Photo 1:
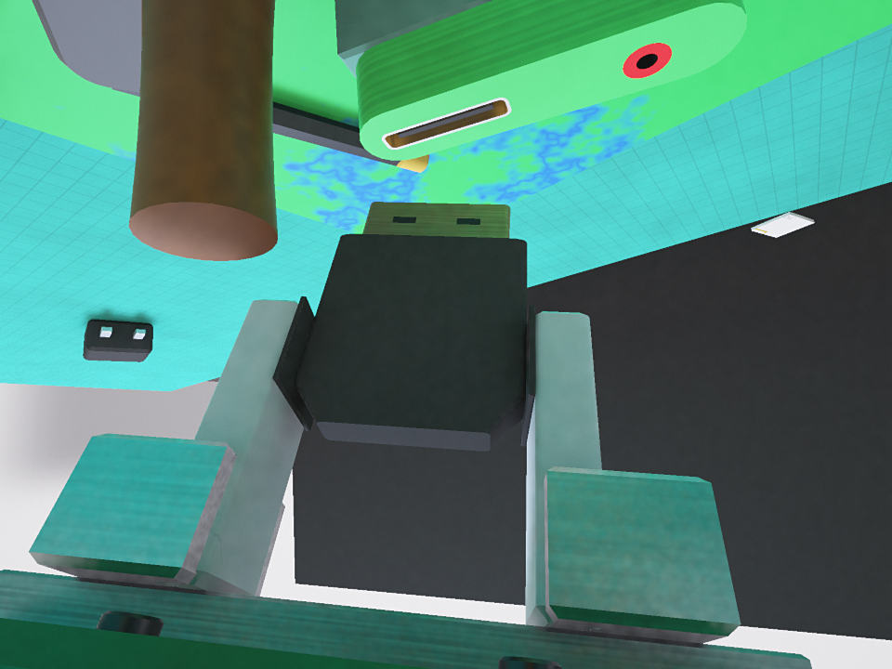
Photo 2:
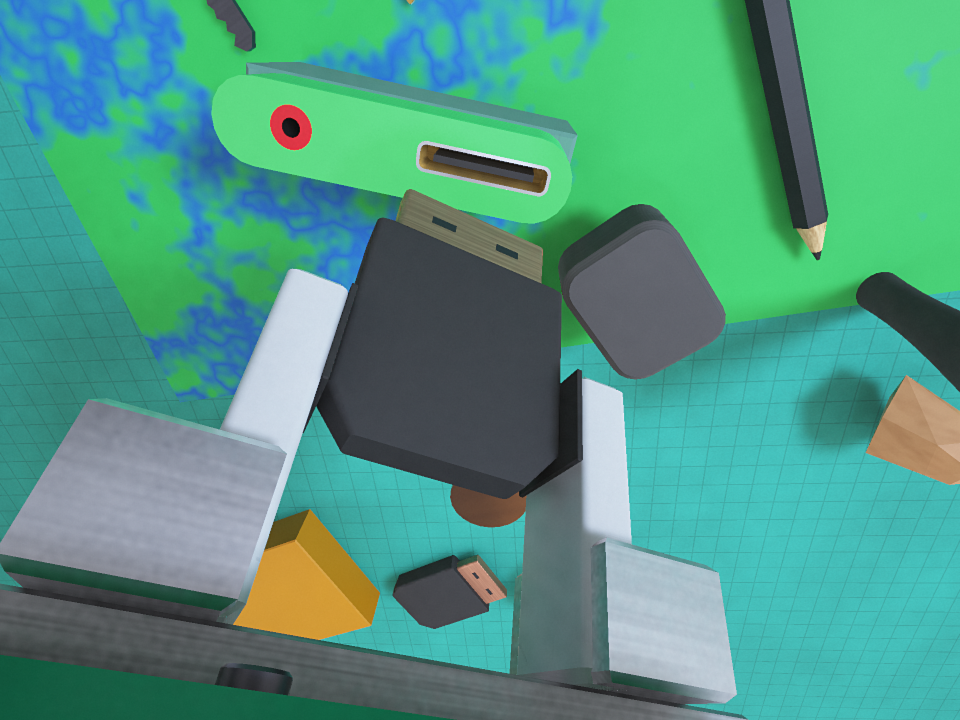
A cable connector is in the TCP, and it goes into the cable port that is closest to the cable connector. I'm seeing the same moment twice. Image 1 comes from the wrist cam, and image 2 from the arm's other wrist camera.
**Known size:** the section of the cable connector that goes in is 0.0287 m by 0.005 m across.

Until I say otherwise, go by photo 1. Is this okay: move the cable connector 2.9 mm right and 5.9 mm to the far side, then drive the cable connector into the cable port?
No. Swing the cable connector's rear end 9 deg right and 23 deg to the far side, pivoting on its tip. Twist it 17 deg counterclockwise, as seen from its rear end. Then make that move, and push it straight in.
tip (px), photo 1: (440, 211)
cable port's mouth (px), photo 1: (444, 125)
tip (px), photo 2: (473, 227)
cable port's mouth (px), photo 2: (483, 169)
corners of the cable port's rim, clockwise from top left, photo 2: (421, 143), (549, 170), (543, 194), (418, 167)
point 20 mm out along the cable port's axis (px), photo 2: (476, 187)
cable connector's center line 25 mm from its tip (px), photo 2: (457, 328)
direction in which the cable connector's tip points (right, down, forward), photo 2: [0.10, -0.81, 0.58]
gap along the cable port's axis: 24.3 mm
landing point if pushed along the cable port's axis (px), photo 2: (482, 199)
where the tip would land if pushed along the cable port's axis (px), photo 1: (430, 109)
